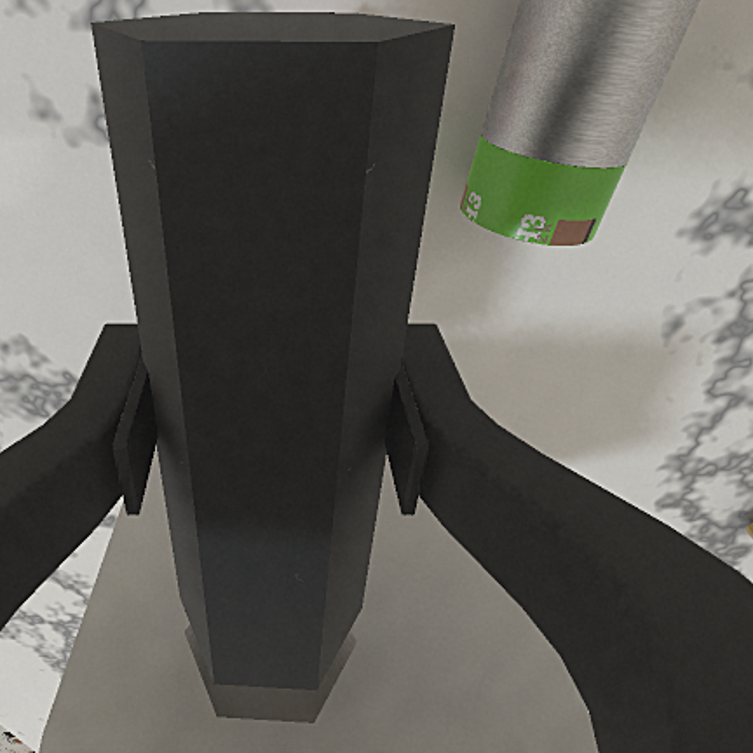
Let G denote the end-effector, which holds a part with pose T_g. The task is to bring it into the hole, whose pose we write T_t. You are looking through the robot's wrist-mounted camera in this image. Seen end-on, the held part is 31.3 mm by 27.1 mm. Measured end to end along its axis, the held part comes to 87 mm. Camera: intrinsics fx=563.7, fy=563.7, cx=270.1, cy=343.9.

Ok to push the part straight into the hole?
Yes. It's lined up and straight, so push it straight in.
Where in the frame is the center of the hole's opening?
[270, 636]
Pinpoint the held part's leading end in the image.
[270, 603]
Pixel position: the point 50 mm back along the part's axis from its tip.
[270, 369]
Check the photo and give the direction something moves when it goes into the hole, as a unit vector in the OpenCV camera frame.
[0.00, 0.83, 0.56]
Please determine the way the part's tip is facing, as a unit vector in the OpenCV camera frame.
[0.00, 0.83, 0.56]
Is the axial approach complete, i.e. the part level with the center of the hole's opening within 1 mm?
No
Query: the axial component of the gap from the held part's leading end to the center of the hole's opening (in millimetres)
10.6 mm
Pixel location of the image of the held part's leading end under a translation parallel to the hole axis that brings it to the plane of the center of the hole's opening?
[270, 636]
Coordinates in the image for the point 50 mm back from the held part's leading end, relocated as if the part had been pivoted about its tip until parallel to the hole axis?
[271, 370]
